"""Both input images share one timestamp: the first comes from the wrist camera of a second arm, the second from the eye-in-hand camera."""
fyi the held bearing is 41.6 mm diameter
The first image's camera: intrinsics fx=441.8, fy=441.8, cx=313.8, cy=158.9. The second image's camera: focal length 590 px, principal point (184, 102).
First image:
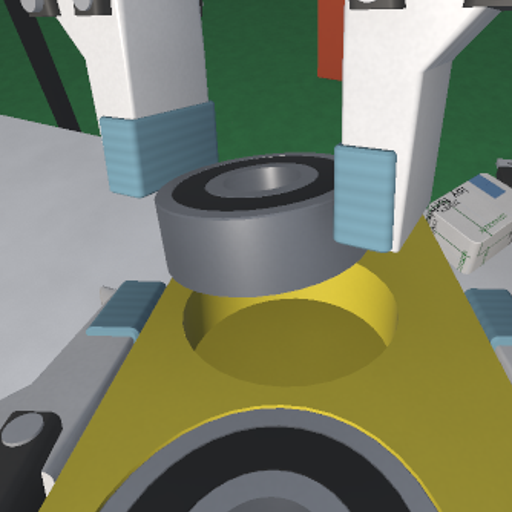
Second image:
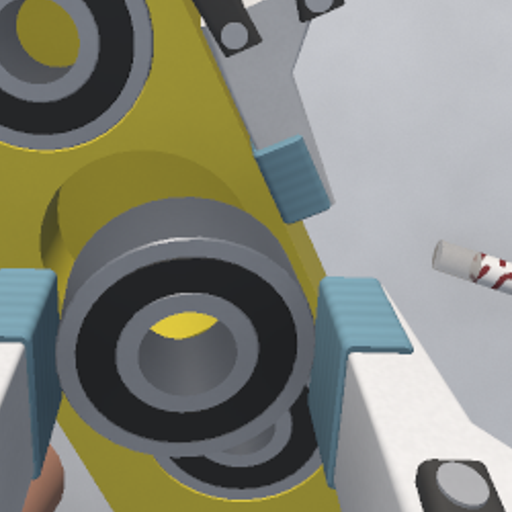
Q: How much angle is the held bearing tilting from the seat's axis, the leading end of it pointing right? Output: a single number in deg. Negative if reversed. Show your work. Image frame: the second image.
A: Leading end at (181, 301)
10 mm back along its center line: (185, 338)
If it were straight, that would be at (178, 338)
The difference has a component of 7.4 px right
At about 6.08 px/mm, that's 7.4 / 6.08 = 1.2 mm
Its back end leans asin(1.2 / 10) = 7° that way, so its leading end points left
Answer: -7
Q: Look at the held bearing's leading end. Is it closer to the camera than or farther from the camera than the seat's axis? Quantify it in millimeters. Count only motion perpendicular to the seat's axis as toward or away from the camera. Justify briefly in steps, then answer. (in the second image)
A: The second image: leading end at (181, 301), seat at (146, 251)
The first image: leading end at (270, 241), seat at (291, 303)
Let g be the gap along the axis, d the offset away from the second image's camera, and s the offset to the right in the second image
s ≈ 7.9 mm
In the second image it looks 7.4 mm out along the axis: 0.52 g + 0.85 d - 0.05 s = 7.4
In the first image it looks 12.3 mm out along the axis: 0.81 g + 0.48 d + 0.34 s = 12.3
Solving: g = 10.1 mm, d = 3.0 mm
Answer: 3.0 mm farther
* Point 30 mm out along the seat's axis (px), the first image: (292, 161)
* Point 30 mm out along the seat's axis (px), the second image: (124, 358)
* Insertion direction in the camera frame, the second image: [0.05, -0.28, 0.96]
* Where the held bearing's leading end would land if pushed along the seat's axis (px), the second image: (184, 271)
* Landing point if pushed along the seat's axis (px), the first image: (271, 282)
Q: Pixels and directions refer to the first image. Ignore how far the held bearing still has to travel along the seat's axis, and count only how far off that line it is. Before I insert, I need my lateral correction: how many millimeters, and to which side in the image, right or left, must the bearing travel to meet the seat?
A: 4.3 mm, right
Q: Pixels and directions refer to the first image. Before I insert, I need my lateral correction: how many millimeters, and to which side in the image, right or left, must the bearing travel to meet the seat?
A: 4.3 mm, right
